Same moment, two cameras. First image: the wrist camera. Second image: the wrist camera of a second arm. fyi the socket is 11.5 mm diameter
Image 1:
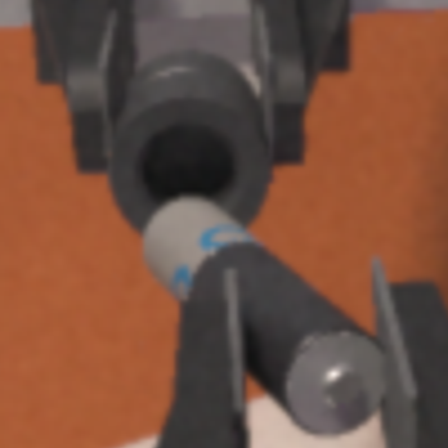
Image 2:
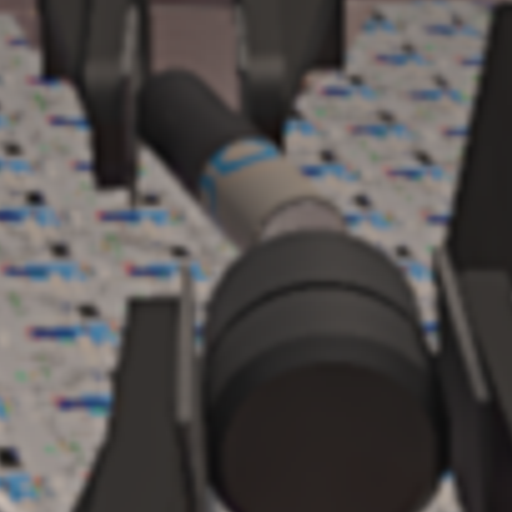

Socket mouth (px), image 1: x=189, y=176
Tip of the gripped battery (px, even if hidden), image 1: x=187, y=243
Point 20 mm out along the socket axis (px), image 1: x=189, y=233
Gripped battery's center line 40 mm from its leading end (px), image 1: x=321, y=368
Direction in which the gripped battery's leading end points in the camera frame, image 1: [-0.35, -0.37, 0.86]
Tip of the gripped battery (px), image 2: x=302, y=247
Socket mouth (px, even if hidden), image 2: x=312, y=332
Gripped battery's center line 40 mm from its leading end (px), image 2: x=181, y=120
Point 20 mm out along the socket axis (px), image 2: x=301, y=250
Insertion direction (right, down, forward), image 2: [0.05, 0.46, -0.88]
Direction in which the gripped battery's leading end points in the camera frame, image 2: [0.36, 0.46, -0.81]
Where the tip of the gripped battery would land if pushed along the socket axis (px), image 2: x=315, y=336
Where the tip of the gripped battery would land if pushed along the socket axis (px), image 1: x=188, y=179
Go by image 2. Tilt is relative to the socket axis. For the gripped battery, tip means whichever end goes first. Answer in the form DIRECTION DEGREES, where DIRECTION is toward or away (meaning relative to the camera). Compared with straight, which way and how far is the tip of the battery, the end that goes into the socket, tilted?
away 4
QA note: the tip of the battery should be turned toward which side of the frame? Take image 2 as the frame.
Left
